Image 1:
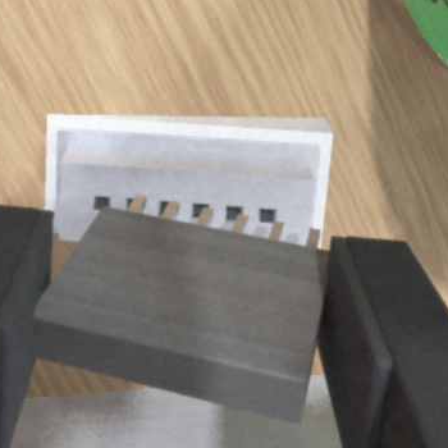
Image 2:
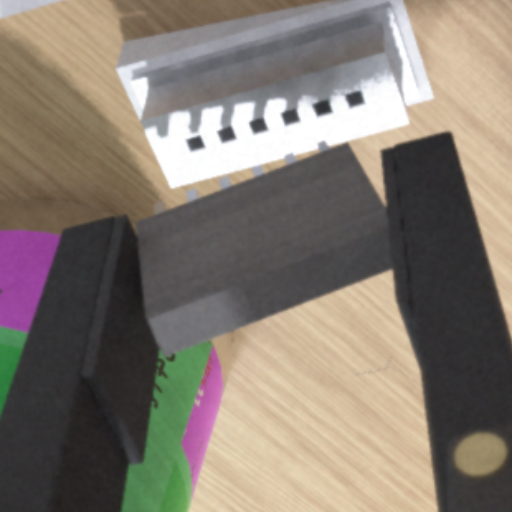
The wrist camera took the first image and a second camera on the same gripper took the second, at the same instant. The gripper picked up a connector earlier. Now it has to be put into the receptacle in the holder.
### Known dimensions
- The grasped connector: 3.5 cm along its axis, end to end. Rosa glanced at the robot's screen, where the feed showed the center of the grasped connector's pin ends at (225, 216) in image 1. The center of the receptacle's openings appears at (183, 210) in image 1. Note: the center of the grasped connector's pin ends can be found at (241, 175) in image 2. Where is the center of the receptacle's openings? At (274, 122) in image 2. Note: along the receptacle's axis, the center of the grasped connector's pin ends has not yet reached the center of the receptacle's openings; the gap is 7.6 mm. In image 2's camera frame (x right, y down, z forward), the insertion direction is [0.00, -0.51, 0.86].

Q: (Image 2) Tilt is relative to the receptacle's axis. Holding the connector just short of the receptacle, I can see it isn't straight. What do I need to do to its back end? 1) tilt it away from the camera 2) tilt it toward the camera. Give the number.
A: 1
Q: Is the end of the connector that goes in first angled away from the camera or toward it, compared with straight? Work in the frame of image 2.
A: away
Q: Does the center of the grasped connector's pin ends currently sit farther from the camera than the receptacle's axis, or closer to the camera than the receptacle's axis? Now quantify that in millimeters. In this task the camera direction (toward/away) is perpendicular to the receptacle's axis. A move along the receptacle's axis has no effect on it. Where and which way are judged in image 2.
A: Farther, 4.8 mm
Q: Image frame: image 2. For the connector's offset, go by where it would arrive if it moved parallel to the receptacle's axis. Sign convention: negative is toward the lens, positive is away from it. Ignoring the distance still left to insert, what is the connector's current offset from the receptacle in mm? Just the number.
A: 4.8
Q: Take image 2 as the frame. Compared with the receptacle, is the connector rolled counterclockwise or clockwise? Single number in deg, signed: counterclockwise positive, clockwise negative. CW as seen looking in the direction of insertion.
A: -1
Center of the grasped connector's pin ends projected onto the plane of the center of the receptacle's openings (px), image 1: (224, 196)
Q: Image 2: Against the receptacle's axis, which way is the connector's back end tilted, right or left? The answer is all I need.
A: Right
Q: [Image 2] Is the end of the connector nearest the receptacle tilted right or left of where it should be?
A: left
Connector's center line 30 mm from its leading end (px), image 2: (272, 271)
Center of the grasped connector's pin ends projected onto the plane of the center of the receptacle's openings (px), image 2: (243, 146)
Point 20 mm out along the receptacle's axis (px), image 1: (182, 268)
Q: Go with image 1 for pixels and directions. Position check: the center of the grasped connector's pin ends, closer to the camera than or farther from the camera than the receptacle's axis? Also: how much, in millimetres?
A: Closer, 2.2 mm
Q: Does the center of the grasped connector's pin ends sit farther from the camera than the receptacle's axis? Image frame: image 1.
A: No
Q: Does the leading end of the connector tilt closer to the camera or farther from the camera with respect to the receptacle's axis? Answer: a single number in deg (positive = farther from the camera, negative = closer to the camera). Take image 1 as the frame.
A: -7
